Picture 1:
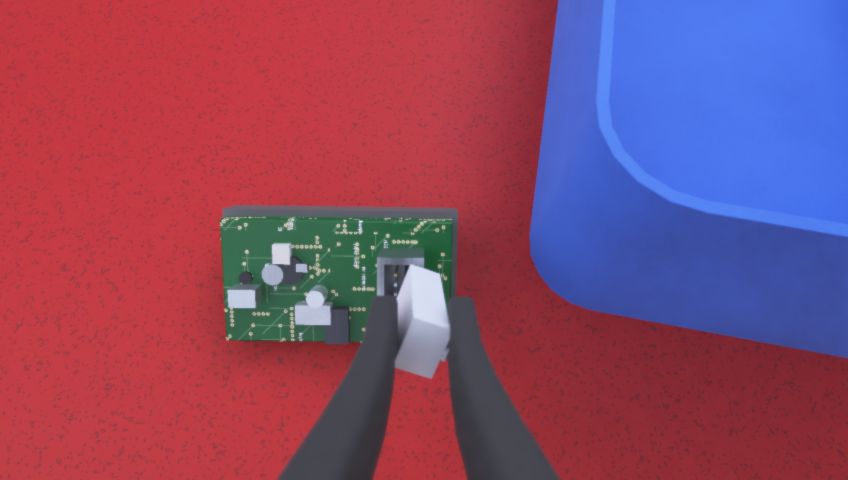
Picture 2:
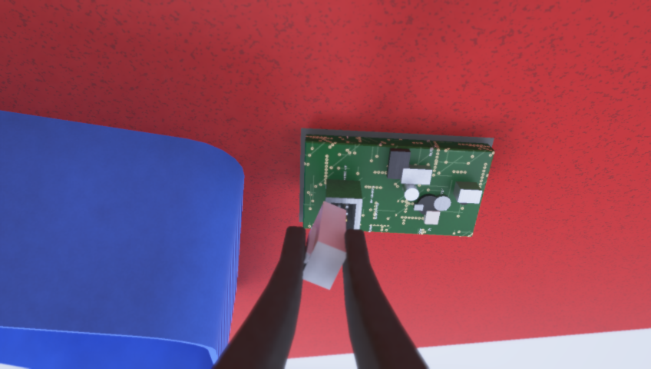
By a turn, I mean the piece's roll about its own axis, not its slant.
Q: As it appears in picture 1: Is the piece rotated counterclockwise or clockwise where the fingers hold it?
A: Clockwise
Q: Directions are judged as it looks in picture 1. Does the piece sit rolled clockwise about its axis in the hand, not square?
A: Yes
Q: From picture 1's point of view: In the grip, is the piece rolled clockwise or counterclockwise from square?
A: Clockwise
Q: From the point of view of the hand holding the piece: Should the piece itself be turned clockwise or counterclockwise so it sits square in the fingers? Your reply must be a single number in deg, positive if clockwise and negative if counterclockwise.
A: -20
